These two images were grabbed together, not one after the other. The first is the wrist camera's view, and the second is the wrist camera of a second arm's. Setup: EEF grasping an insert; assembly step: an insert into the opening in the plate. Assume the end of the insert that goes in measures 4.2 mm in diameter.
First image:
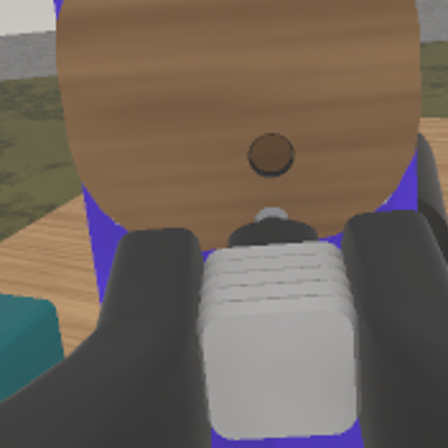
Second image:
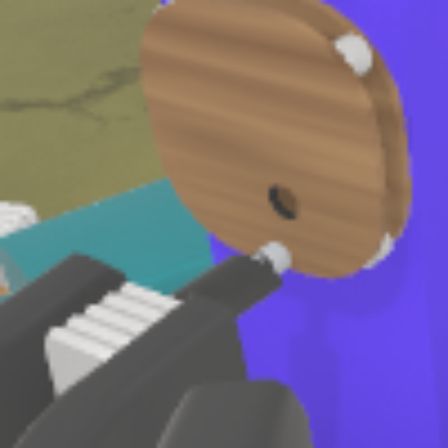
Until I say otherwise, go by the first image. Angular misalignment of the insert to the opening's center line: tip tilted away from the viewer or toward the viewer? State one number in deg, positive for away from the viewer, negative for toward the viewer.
3
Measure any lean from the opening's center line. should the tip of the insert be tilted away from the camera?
no
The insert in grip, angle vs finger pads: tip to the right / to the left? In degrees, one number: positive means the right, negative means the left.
1
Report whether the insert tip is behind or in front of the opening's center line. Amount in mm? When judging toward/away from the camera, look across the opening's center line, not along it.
behind, 7 mm
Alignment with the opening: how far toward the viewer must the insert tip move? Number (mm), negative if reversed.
7
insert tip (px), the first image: (271, 223)
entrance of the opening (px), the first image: (271, 155)
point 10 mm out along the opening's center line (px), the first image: (274, 186)
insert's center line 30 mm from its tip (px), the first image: (278, 343)
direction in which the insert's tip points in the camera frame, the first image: [0.06, -0.36, 0.93]
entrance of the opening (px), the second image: (283, 202)
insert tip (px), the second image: (279, 255)
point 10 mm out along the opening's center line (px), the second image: (234, 237)
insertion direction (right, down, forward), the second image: [0.56, -0.54, 0.63]
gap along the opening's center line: 2 mm
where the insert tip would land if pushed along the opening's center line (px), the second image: (288, 248)
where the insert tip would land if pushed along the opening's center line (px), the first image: (271, 217)
